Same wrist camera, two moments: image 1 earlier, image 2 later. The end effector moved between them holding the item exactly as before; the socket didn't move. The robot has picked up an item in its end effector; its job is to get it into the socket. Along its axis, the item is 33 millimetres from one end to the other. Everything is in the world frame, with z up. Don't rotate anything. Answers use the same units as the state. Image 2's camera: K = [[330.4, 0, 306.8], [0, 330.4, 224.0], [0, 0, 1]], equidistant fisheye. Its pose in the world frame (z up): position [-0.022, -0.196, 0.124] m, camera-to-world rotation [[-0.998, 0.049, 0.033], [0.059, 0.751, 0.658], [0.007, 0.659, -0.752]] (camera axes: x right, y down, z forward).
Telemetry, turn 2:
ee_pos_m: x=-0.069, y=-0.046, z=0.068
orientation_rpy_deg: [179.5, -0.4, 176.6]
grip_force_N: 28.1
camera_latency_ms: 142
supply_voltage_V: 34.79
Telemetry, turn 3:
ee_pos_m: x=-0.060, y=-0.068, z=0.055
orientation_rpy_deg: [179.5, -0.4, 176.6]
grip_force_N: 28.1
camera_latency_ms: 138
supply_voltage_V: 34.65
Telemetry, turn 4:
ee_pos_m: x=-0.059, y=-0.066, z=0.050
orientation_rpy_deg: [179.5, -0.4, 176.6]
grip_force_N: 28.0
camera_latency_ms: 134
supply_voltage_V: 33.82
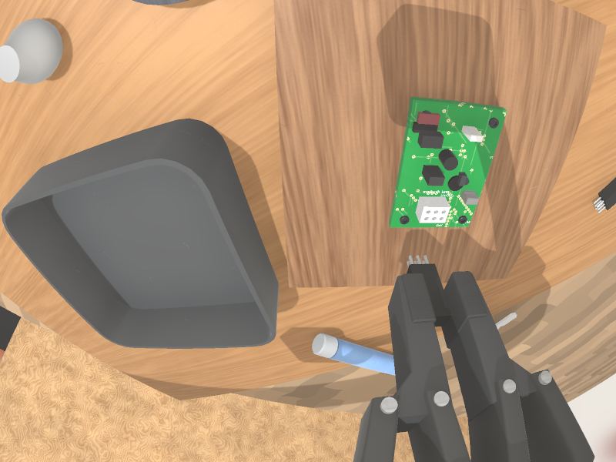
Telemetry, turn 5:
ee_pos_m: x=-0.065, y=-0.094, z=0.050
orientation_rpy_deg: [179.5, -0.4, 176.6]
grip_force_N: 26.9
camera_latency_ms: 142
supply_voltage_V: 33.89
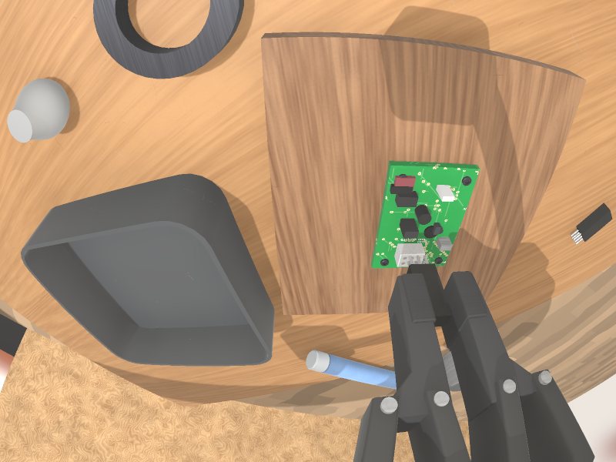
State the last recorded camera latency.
142 ms

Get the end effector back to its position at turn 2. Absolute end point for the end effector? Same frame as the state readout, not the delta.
x=-0.069, y=-0.046, z=0.068

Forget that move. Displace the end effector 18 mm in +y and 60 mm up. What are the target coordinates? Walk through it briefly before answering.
Now at x=-0.065, y=-0.094, z=0.050
Move by x=0.000, y=0.018, z=0.060
x: -0.065 + 0.000 = -0.065
y: -0.094 + 0.018 = -0.076
z: 0.050 + 0.060 = 0.110
Answer: x=-0.065, y=-0.076, z=0.110
